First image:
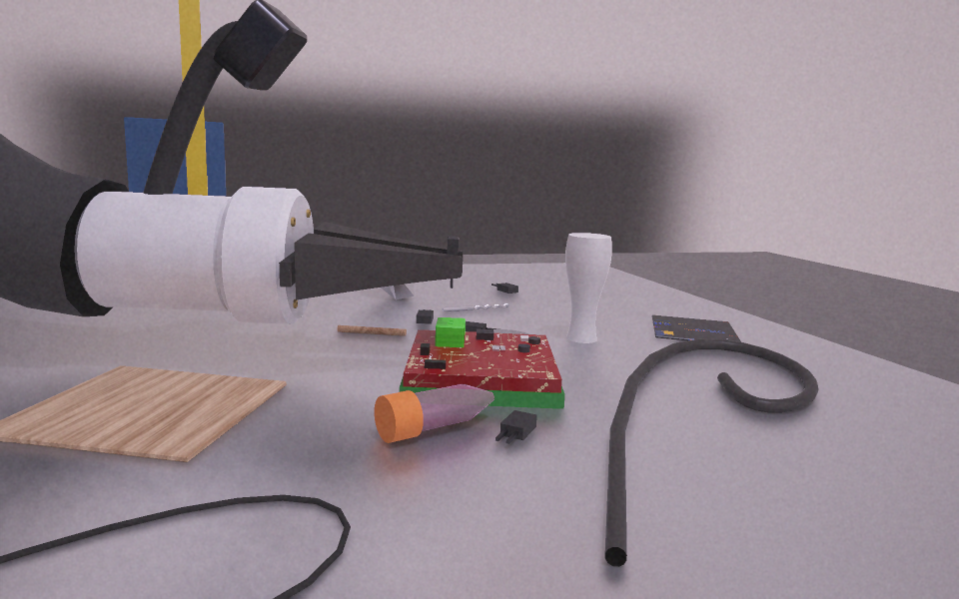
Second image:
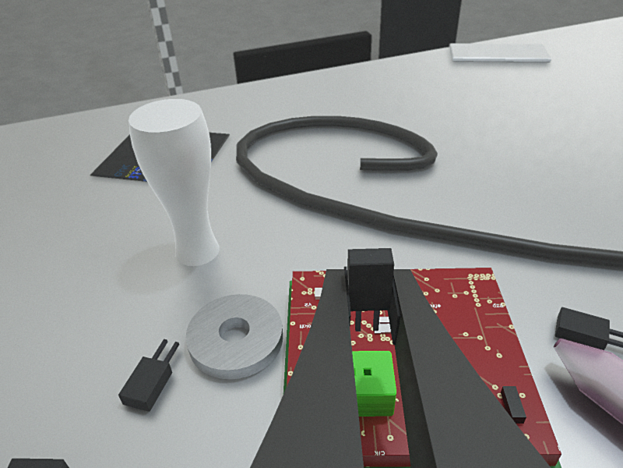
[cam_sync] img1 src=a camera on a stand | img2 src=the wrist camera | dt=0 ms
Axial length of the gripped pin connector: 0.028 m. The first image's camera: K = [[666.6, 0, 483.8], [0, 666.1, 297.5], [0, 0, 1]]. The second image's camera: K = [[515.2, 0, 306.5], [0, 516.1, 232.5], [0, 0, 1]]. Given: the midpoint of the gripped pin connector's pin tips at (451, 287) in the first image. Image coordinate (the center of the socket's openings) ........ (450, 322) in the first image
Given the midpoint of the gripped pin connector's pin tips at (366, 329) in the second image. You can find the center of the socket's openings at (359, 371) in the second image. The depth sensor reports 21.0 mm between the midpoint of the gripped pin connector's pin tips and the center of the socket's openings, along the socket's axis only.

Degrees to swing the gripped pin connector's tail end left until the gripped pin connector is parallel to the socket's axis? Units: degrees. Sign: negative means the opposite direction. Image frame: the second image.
0

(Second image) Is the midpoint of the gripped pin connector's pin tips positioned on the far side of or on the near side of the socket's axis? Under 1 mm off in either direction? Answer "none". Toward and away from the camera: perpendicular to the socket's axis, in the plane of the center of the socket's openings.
none
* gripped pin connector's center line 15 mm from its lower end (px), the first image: (452, 261)
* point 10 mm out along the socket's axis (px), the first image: (451, 305)
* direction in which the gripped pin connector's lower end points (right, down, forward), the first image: [-0.05, 0.98, 0.21]
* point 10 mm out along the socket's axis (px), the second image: (360, 352)
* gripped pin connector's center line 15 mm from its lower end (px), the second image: (368, 292)
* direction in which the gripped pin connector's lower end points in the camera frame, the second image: [0.04, 0.77, 0.64]
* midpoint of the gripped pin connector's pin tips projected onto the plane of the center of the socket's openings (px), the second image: (364, 372)
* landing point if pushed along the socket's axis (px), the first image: (450, 322)

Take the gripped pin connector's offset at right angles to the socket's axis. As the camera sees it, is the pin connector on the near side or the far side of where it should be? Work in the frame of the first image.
the near side

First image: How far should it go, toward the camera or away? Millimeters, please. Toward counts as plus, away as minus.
-2 mm
